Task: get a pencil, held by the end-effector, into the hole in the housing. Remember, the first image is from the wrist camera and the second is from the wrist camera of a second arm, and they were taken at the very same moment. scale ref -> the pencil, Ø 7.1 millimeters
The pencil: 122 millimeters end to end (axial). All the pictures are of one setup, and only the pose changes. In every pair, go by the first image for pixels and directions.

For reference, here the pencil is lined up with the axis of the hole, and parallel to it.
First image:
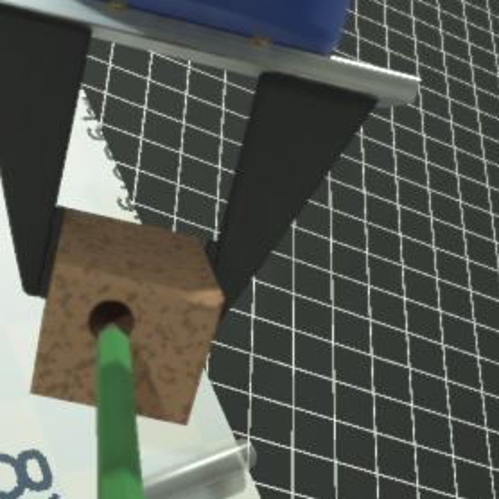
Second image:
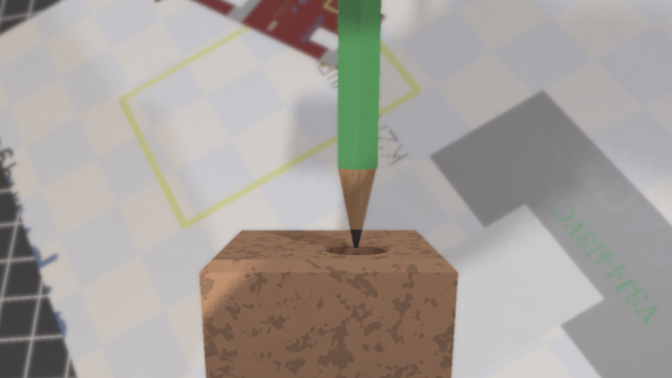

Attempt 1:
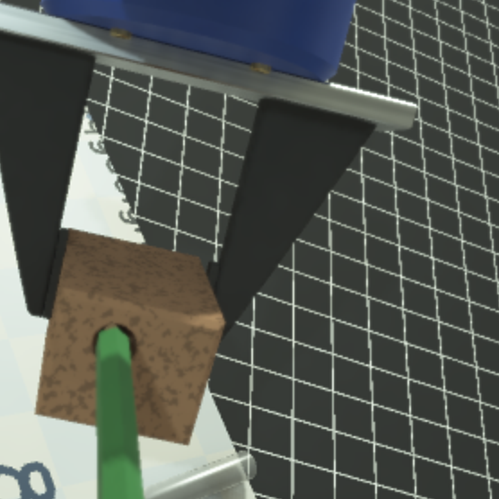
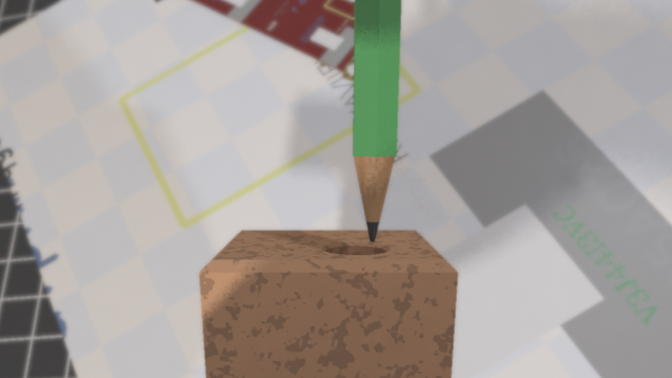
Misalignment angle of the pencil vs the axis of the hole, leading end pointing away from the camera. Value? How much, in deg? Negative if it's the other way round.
0.0
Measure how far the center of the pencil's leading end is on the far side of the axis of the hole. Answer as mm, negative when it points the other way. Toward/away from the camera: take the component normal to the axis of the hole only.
-6.2
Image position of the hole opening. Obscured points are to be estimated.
(114, 346)
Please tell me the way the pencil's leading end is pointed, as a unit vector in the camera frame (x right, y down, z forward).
[-0.01, -0.42, 0.91]
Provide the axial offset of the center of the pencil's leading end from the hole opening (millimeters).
2.1 mm

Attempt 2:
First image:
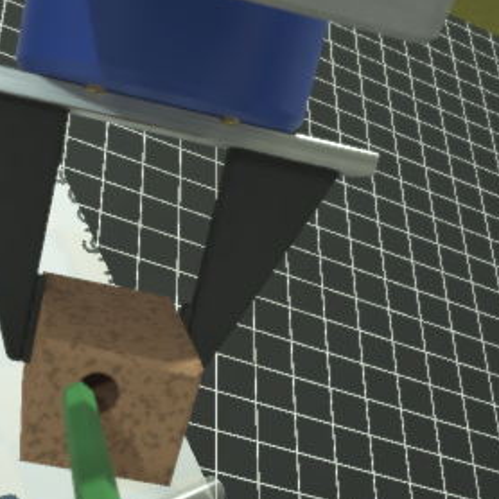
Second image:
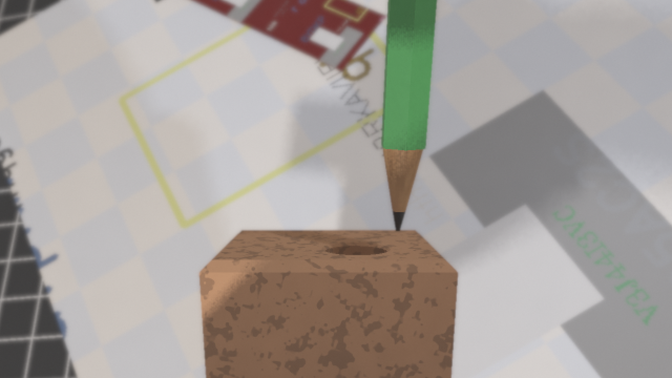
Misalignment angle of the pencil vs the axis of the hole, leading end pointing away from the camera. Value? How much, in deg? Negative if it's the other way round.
6.5
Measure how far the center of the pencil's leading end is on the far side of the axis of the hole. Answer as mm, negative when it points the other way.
-5.2
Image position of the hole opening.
(97, 393)
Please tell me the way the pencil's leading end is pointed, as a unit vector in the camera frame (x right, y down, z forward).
[-0.08, -0.30, 0.95]
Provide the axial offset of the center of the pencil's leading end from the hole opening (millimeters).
3.5 mm
